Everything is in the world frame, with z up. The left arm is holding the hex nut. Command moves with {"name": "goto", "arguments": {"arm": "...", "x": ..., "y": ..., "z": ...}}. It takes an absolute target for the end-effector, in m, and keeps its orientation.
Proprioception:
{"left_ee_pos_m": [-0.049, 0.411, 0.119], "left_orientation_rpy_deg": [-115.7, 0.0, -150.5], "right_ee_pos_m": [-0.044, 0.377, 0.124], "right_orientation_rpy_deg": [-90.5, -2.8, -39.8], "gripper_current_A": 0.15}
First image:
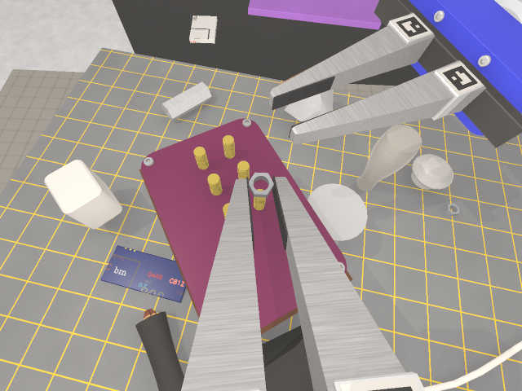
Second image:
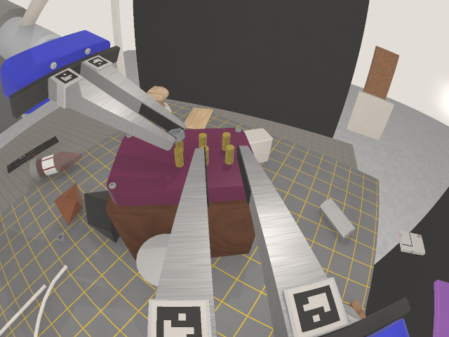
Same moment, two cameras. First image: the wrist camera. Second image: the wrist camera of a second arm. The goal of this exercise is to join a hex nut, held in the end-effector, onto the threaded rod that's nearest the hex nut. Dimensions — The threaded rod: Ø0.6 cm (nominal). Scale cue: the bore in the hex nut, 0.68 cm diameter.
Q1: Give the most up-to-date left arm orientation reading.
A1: [-115.7, 0.0, -150.5]
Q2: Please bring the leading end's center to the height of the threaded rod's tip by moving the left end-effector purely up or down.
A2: {"name": "goto", "arguments": {"arm": "left", "x": -0.049, "y": 0.411, "z": 0.111}}
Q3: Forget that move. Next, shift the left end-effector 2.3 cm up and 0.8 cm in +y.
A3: {"name": "goto", "arguments": {"arm": "left", "x": -0.049, "y": 0.419, "z": 0.142}}
